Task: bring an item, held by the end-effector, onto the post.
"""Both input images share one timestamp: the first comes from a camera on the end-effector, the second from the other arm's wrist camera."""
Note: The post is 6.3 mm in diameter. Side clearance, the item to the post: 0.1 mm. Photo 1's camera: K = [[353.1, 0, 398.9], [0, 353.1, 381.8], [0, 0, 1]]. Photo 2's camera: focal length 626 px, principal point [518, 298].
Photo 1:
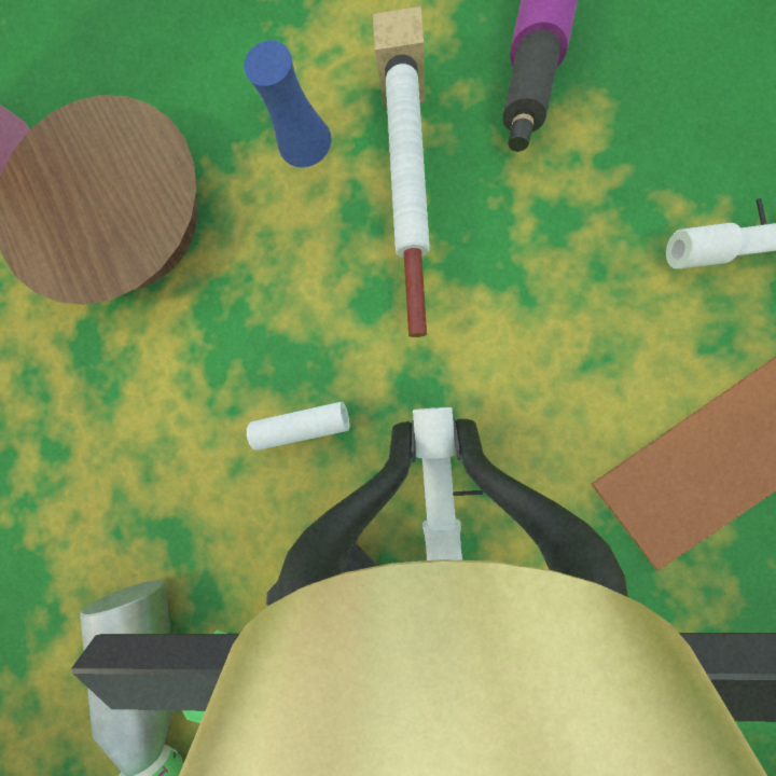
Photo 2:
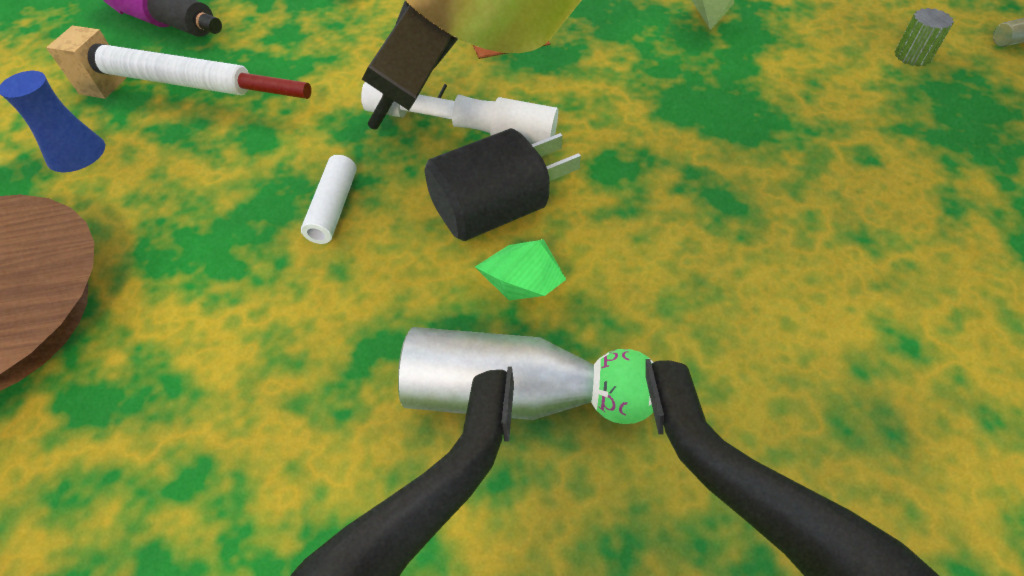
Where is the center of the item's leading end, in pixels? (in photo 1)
[432, 408]
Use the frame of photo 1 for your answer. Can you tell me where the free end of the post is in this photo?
[417, 335]
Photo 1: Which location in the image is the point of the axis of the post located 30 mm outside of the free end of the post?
[423, 424]
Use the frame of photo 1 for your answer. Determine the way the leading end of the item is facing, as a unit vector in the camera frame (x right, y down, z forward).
[-0.08, -1.00, 0.05]
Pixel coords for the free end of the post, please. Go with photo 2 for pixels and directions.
[307, 90]
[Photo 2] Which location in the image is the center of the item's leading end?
[367, 94]
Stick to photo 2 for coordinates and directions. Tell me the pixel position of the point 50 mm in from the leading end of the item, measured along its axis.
[488, 116]
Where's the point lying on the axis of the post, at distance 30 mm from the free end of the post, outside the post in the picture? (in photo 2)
[376, 101]
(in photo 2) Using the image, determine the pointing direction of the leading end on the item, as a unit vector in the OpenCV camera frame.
[-0.97, -0.21, 0.12]
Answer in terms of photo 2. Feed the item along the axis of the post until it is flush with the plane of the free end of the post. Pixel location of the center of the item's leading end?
[310, 85]
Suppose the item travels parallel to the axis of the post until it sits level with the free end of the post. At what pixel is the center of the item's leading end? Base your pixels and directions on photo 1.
[427, 334]
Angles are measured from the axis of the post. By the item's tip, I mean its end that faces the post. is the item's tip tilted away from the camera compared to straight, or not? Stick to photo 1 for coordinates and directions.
no
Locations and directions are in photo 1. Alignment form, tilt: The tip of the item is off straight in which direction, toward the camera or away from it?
The tip is off straight by 2.8° toward the camera.
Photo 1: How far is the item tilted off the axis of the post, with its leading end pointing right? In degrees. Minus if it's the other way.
-0.9
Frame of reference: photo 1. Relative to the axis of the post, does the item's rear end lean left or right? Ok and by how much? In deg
right, 0.9°
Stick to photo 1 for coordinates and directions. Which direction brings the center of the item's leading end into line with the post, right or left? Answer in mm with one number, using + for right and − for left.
-3.2
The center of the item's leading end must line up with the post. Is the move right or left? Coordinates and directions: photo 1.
left
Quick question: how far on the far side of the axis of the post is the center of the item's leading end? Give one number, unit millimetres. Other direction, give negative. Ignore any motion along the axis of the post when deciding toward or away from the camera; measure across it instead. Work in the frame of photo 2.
2.4
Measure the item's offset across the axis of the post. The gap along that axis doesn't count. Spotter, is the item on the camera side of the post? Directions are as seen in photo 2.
No
